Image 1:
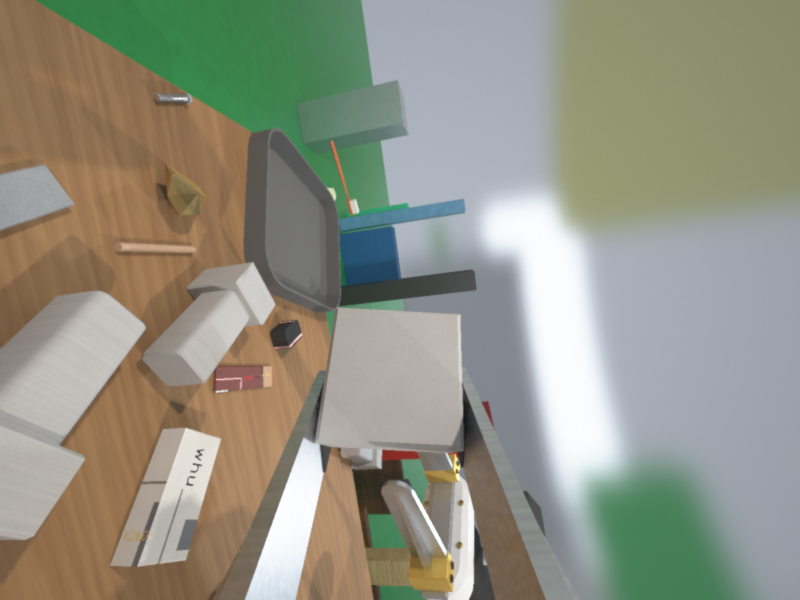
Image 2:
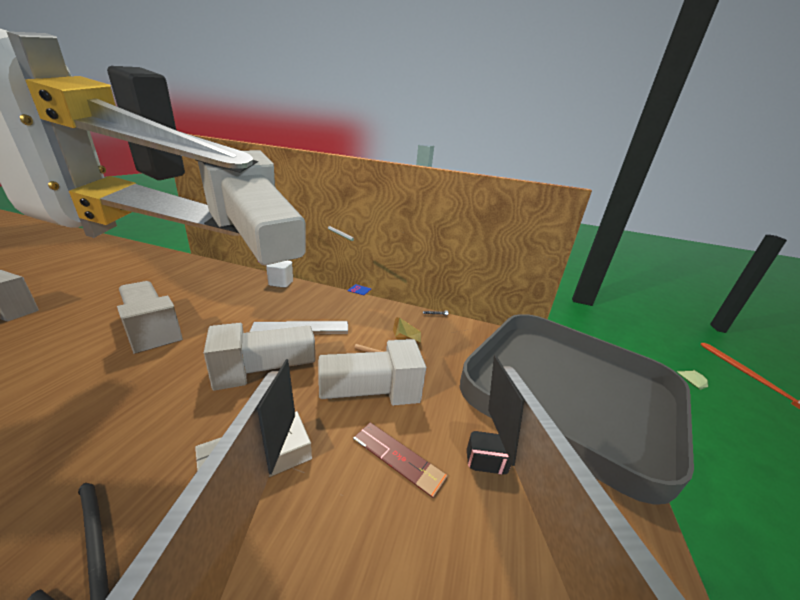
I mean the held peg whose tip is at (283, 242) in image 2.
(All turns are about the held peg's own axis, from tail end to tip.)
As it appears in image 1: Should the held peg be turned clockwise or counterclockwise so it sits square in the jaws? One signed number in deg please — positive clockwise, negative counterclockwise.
-4
